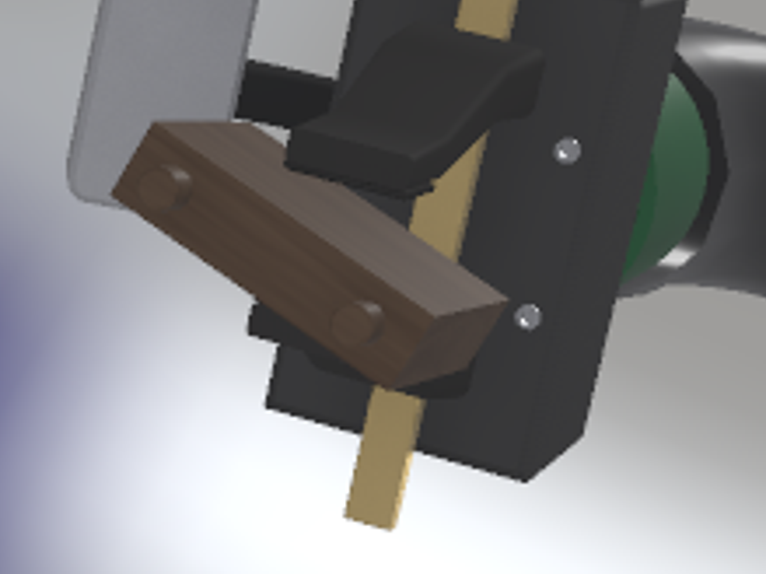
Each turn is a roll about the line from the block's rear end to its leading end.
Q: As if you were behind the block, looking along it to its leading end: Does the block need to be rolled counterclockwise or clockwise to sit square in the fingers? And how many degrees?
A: clockwise, 19 degrees

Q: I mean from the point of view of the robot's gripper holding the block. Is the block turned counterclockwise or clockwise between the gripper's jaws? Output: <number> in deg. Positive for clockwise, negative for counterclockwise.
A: -19

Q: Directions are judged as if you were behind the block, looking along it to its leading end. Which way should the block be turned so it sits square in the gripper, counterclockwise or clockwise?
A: clockwise
